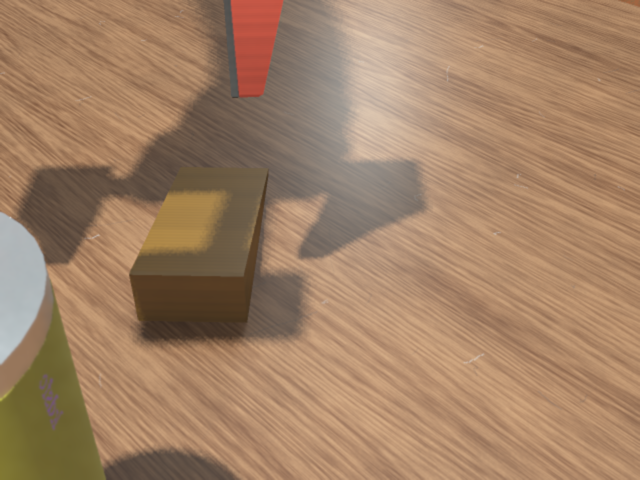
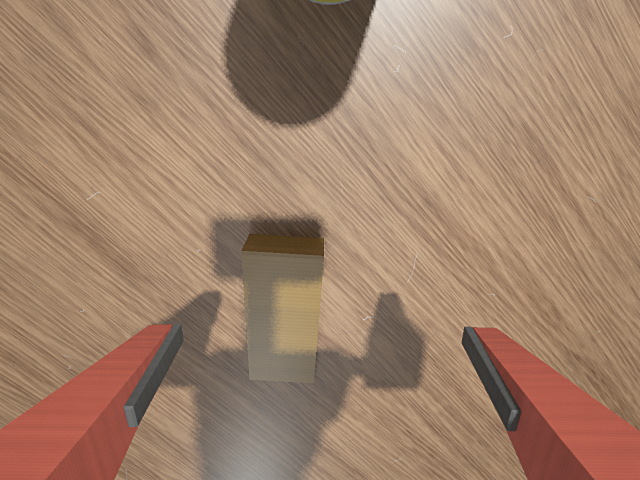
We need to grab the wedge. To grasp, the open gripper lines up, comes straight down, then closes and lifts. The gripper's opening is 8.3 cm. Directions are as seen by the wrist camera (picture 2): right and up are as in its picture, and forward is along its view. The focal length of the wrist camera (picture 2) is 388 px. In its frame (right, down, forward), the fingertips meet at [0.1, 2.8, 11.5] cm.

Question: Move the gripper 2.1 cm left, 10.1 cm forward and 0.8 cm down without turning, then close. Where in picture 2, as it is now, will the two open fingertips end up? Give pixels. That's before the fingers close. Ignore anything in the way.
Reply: [208, 302] and [357, 304]

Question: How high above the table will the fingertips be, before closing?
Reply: 0.9 cm

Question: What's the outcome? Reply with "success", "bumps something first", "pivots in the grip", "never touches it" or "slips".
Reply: success

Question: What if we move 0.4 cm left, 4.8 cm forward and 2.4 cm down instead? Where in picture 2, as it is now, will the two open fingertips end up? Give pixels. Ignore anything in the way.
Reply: [212, 362] and [410, 364]
